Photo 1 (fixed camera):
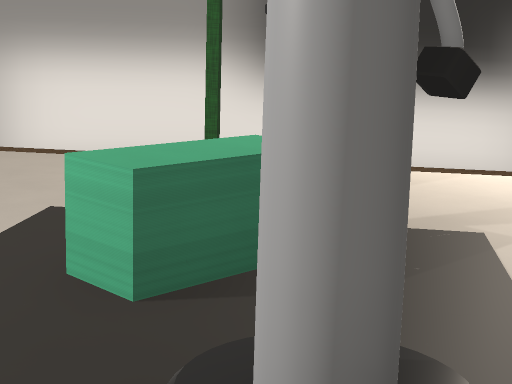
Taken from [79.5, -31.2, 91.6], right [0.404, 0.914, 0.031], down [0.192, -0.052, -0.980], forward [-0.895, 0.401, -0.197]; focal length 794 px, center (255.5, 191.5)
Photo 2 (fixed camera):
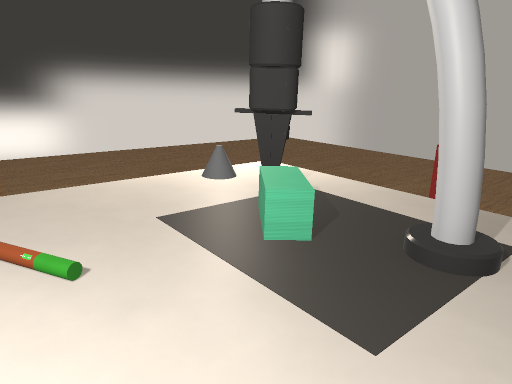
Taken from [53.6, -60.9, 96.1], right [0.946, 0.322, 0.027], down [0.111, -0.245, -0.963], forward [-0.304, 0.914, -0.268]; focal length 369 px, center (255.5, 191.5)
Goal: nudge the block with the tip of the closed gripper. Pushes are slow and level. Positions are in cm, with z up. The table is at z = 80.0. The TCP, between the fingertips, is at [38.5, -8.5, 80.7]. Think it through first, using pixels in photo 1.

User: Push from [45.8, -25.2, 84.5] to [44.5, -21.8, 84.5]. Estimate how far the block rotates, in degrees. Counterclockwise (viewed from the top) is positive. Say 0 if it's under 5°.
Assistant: Center of mass: [202, 206]
Path: [61, 196] to [130, 186]
Looking along the push, its line passes 0.1 cm right of the center of mass.
That leaves almost no lever to turn it.
Answer: 0
